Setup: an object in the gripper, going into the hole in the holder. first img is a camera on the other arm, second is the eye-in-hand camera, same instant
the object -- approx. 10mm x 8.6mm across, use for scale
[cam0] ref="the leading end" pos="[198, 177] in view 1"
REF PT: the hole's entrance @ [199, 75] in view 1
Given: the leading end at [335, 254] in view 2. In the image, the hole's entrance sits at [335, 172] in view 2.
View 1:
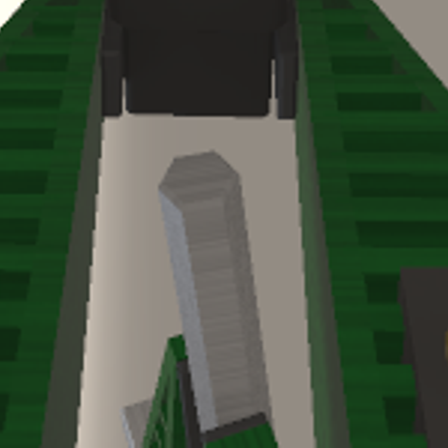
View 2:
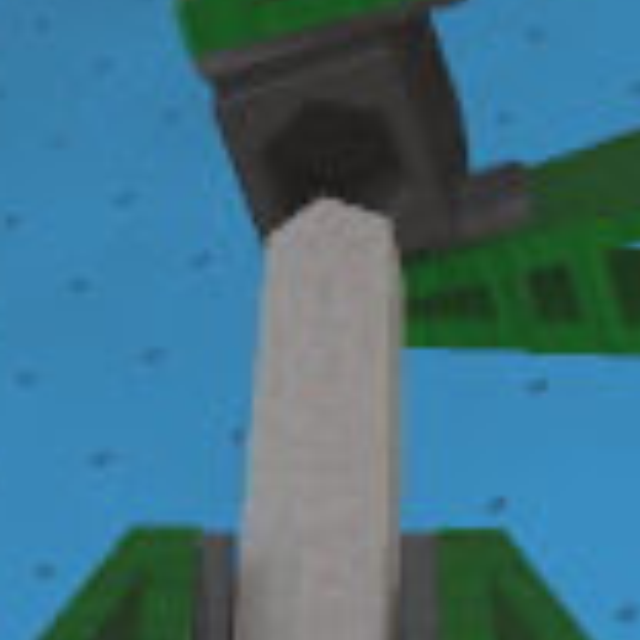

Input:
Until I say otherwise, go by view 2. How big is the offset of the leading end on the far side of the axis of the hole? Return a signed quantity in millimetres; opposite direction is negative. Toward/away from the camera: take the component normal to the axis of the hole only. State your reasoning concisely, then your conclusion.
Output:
View 2: leading end at [335, 254], hole at [335, 172]
View 1: leading end at [198, 177], hole at [199, 75]
Let g be the gap along the axis, d the offset away from view 2's camera, and s the offset to the right in view 2
s ≈ 0.0 mm
In view 2 it looks 5.6 mm out along the axis: 0.37 g + 0.93 d = 5.6
In view 1 it looks 11.9 mm out along the axis: 0.76 g - 0.19 d + 0.62 s = 11.9
Solving: g = 15.6 mm, d = -0.2 mm
Answer: -0.2
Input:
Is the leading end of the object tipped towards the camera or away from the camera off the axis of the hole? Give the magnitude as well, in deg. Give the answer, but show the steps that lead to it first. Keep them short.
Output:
If it were straight, the object would be seen about 23° from end-on
It's seen about 31° from end-on
Its rear end leans 31 - 23 = 8° away from the camera, so its leading end points towards the camera
Answer: 8 degrees towards
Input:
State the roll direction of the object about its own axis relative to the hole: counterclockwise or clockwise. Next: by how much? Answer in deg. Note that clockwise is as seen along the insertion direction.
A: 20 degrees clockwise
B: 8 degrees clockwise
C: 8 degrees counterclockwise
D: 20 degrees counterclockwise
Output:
B
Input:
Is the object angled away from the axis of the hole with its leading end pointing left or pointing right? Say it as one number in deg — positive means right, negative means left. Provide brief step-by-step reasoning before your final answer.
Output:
Leading end at [335, 254]
30 mm back along its center line: [324, 508]
If it were straight, that would be at [334, 452]
The difference has a component of 10.9 px left
At about 16.61 px/mm, that's 10.9 / 16.61 = 0.7 mm
Its rear end leans asin(0.7 / 30) = 1° that way, so its leading end points right
Answer: 1
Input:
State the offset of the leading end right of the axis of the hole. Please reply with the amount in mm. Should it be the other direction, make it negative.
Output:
0.0
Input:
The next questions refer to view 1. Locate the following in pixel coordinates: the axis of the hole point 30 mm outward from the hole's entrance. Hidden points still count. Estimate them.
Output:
[197, 265]
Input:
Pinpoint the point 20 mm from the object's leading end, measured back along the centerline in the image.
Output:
[215, 288]
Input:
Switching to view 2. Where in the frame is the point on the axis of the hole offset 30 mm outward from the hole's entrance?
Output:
[335, 343]
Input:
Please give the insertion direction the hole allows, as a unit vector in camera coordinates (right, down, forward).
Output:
[0.00, -0.36, 0.93]
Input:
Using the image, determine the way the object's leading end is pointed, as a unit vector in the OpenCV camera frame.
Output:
[0.02, -0.48, 0.88]
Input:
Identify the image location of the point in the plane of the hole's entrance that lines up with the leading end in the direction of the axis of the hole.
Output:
[335, 171]
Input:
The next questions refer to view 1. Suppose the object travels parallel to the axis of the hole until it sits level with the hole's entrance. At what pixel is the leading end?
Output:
[199, 75]
